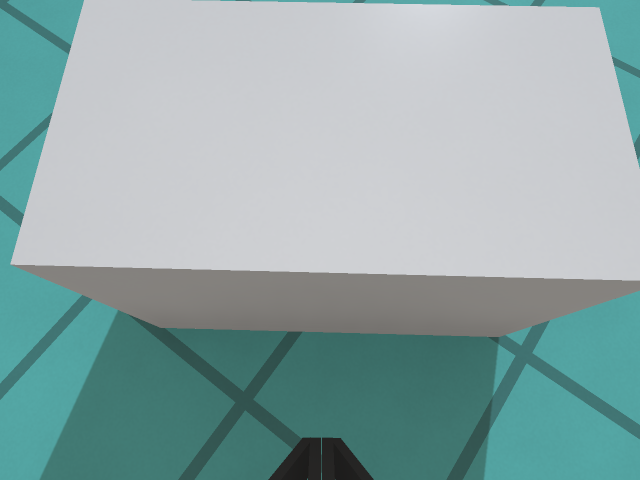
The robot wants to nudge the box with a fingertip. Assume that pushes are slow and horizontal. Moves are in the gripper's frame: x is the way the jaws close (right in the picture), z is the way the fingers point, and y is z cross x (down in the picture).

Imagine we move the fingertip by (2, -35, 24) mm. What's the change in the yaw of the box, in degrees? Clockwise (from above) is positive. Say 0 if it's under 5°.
0
